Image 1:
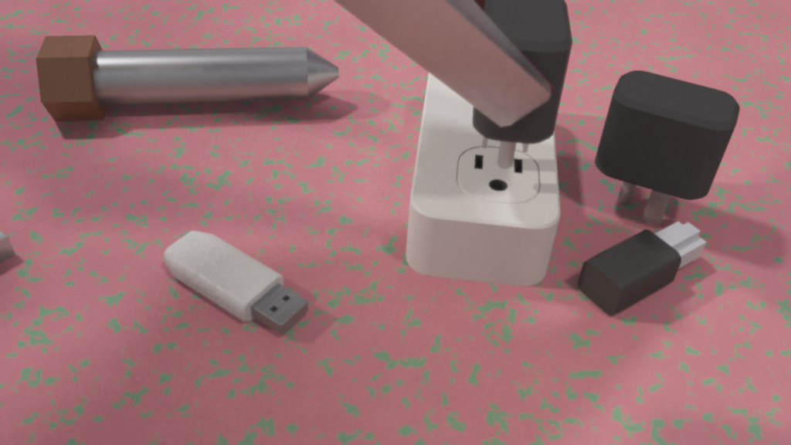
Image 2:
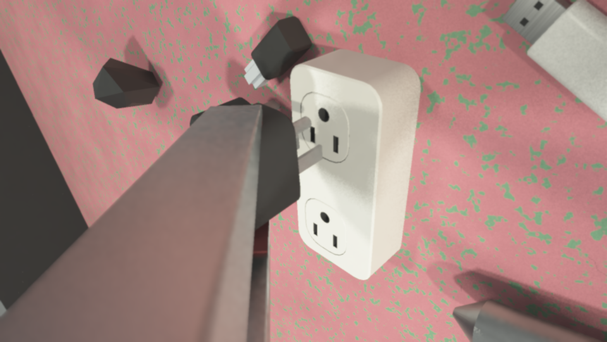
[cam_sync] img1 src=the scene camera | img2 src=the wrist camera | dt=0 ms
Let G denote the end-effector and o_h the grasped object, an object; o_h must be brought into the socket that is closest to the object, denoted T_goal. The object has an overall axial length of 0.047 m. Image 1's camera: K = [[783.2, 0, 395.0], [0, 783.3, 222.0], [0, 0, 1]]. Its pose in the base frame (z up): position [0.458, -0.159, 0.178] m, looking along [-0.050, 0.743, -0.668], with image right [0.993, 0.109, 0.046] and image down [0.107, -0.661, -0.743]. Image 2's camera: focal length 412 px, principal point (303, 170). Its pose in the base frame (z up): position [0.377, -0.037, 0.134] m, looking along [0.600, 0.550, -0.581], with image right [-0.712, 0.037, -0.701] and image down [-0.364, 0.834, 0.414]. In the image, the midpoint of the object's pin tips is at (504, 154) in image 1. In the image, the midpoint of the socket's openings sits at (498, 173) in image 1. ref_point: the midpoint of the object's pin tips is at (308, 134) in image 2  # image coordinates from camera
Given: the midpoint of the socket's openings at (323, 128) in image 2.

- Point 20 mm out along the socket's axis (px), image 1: (507, 121)
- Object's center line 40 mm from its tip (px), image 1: (524, 35)
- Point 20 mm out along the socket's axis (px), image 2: (287, 147)
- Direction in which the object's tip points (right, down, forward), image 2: [0.70, -0.45, 0.56]
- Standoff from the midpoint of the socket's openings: 8 mm
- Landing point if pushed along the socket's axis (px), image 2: (322, 127)
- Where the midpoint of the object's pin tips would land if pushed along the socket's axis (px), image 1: (501, 173)

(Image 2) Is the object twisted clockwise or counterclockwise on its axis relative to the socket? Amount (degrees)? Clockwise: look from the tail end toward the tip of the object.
0°

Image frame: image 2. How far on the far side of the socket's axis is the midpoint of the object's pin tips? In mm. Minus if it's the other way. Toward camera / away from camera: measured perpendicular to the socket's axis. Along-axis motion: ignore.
1
